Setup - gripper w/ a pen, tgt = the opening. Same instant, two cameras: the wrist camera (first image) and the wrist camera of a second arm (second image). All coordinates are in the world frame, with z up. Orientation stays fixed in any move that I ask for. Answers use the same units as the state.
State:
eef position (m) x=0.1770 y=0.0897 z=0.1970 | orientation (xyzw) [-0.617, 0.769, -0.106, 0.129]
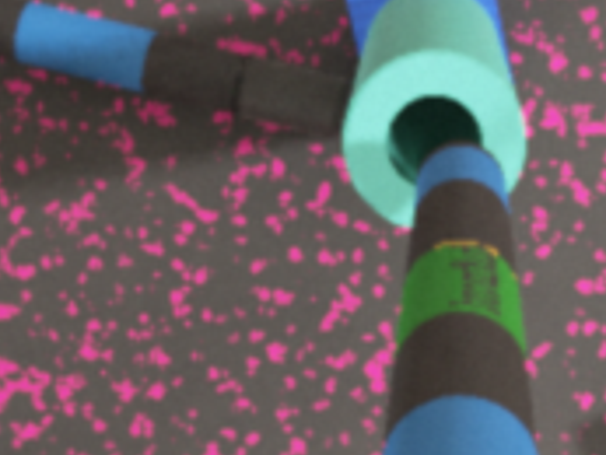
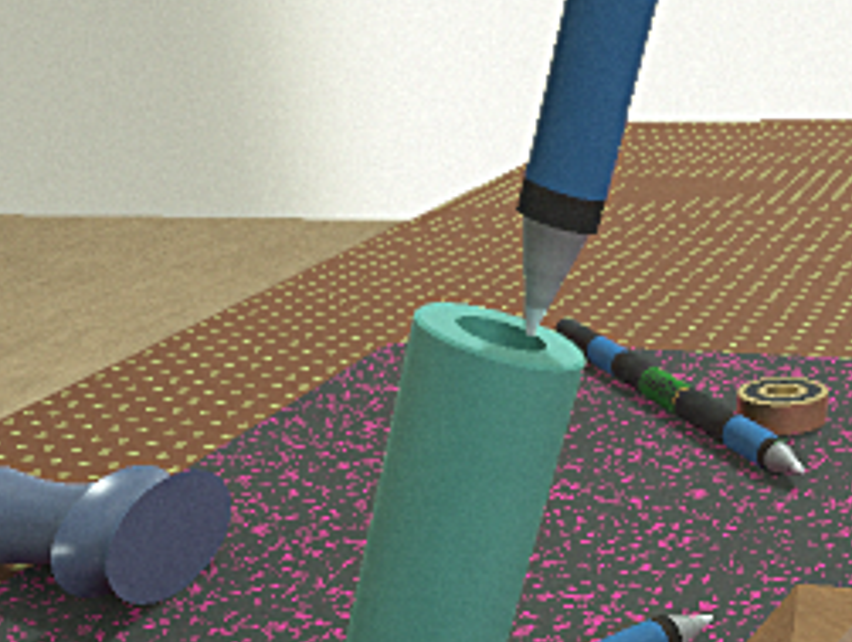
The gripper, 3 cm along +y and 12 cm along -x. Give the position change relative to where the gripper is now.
x=-0.1200 y=0.0300 z=0.0000
